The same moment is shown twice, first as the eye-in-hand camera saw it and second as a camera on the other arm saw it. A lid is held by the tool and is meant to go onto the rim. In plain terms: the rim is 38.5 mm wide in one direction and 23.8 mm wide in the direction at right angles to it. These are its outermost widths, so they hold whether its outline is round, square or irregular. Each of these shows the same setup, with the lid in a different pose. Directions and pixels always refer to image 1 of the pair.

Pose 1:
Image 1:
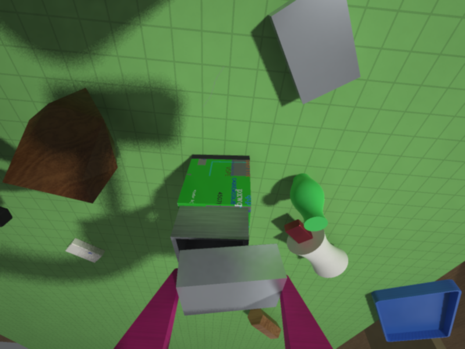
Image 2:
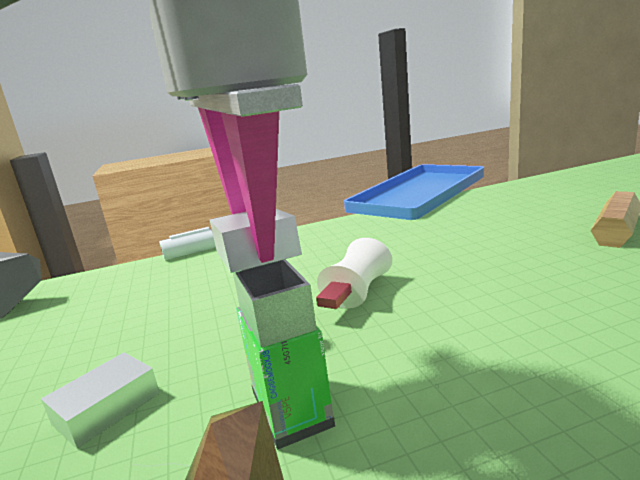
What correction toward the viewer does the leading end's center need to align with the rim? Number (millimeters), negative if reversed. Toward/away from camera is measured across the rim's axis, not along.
-2.4

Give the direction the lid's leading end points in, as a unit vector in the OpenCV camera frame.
[-0.10, -0.63, 0.77]

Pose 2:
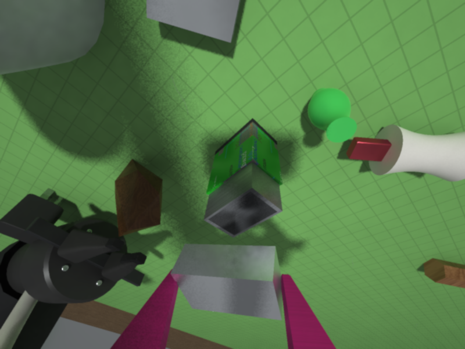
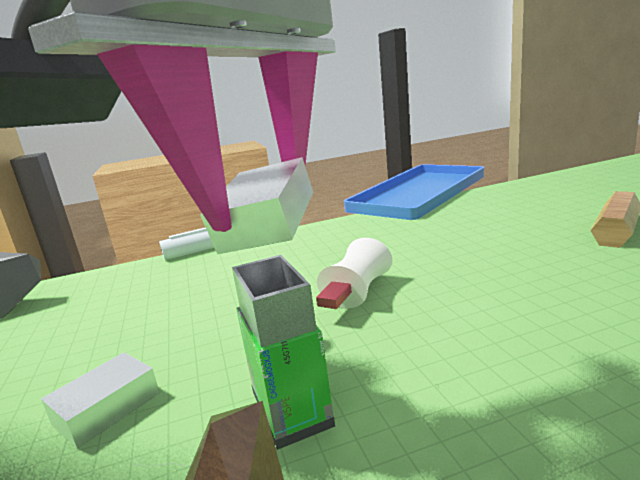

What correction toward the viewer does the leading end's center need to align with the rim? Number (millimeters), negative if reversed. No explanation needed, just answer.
6.6

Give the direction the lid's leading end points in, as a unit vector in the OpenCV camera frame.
[0.22, -0.55, 0.80]

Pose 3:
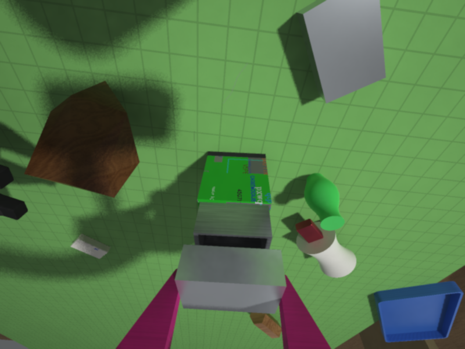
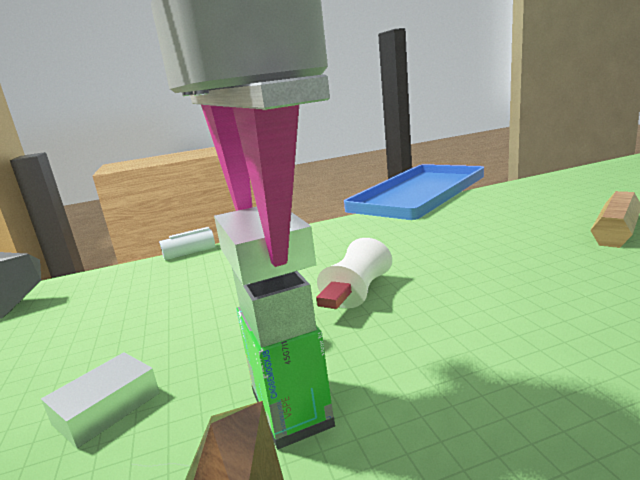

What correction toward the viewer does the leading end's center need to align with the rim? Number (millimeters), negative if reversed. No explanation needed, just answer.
0.0

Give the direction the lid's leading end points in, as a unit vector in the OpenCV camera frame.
[0.04, -0.63, 0.77]

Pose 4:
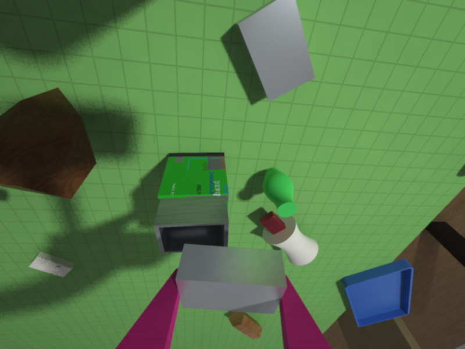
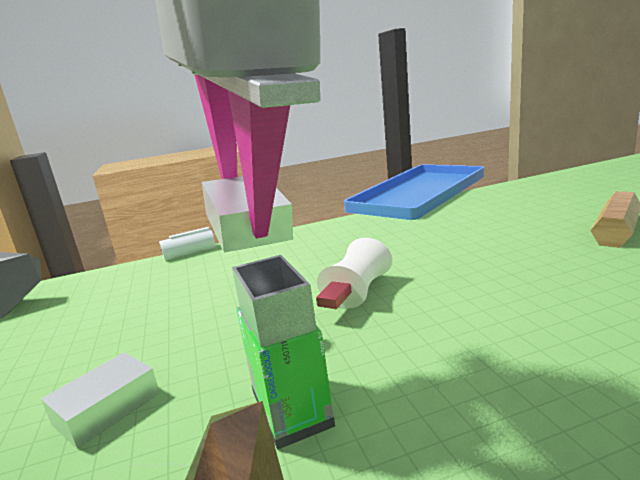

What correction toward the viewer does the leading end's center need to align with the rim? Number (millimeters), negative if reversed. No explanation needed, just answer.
-1.8

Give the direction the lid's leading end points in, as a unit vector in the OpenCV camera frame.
[0.04, -0.63, 0.77]

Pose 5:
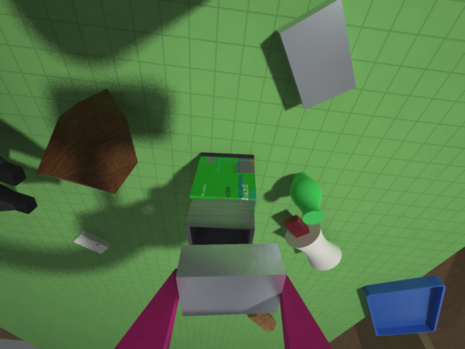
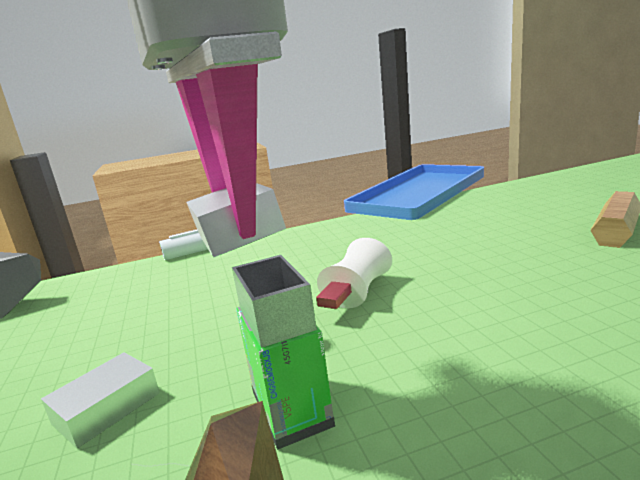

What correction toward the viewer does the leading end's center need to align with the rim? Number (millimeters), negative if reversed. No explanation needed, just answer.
-7.8

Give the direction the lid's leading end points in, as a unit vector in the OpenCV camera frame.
[-0.05, -0.52, 0.85]
